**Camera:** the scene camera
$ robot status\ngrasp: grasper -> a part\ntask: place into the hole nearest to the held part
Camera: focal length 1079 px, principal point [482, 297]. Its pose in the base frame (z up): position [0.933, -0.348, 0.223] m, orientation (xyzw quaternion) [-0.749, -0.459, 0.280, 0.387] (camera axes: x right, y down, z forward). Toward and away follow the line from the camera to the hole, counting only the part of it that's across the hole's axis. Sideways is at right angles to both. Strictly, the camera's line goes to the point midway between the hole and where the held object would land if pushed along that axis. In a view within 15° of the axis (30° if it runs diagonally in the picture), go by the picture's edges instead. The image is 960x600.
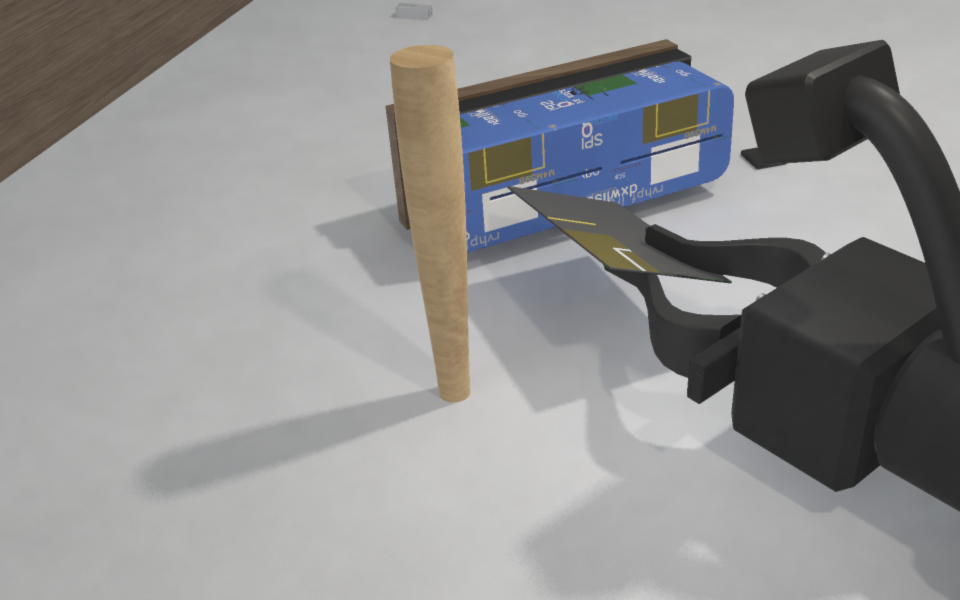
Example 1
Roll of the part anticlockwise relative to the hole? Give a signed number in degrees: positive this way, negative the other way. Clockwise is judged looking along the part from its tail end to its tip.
-22
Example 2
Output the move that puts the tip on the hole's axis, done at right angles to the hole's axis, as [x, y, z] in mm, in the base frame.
[0.0, 1.4, -2.4]
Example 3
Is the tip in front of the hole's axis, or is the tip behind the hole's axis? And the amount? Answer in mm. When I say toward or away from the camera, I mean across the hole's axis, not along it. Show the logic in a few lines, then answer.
Tip at [562, 195], hole at [547, 183]
Gap along the axis ≈ 17.0 mm
Pushed straight in, it lands at [544, 179]
Its miss has a component of 5.0 px toward the viewer
Scale that way ≈ 1.84 px/mm
Offset = 5.0 / 1.84 = 2.7 mm
Answer: in front, 2.7 mm
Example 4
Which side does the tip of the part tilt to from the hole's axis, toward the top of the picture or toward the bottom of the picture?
down
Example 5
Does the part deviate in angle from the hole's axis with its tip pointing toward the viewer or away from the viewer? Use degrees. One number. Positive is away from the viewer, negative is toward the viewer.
4
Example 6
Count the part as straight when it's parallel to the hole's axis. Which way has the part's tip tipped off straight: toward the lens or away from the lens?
Away from the lens, by 4°.
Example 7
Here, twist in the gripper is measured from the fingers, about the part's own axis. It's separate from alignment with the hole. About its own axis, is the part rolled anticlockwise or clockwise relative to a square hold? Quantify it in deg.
clockwise, 24°
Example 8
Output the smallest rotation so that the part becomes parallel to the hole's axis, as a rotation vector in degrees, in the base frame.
[0, 5, 2]
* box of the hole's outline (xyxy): [491, 167, 600, 200]
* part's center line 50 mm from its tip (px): [622, 238]
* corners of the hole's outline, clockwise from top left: [491, 197], [600, 167], [600, 170], [492, 200]
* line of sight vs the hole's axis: 37°
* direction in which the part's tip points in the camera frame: [-0.39, -0.41, 0.82]
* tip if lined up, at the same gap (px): [565, 199]
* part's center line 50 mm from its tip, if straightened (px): [625, 246]
